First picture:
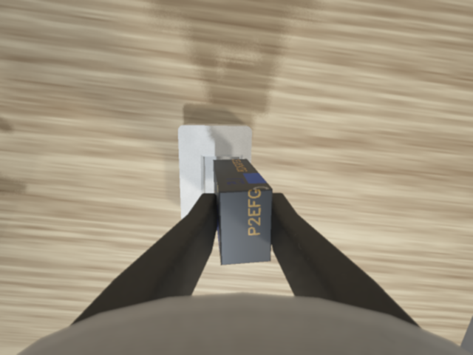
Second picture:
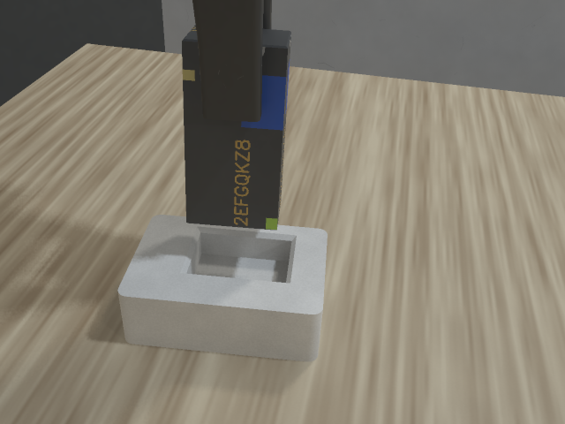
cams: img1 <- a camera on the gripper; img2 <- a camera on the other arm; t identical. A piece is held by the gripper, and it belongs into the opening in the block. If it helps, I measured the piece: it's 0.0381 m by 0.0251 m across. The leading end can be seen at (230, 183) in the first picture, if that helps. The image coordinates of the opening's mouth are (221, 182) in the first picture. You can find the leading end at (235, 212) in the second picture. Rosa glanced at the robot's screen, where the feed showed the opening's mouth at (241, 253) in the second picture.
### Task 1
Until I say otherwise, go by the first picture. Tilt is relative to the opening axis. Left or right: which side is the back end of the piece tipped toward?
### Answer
Right
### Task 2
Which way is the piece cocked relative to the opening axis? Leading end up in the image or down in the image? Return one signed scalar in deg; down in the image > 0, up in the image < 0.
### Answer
-1
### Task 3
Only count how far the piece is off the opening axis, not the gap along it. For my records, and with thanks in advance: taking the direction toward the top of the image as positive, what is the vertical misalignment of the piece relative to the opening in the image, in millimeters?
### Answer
+3.5 mm
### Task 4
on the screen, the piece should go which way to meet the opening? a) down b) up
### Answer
a
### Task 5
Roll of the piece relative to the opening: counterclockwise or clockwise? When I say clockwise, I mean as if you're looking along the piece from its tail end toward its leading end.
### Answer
counterclockwise
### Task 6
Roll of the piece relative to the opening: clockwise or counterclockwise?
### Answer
counterclockwise
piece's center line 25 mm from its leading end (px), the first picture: (234, 194)
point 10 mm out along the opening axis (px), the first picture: (221, 185)
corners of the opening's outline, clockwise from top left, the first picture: (203, 156), (240, 157), (239, 207), (203, 206)
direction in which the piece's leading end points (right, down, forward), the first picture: [-0.12, -0.25, 0.96]
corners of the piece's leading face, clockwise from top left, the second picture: (198, 196), (279, 203), (275, 230), (188, 223)
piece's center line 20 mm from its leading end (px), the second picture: (236, 171)
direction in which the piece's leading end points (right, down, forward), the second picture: [-0.05, 0.87, 0.50]
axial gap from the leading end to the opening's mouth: 16.5 mm
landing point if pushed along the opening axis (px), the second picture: (235, 242)
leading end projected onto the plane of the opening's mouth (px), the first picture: (230, 178)
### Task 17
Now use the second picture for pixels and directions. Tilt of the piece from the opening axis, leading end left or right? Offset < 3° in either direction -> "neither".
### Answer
neither
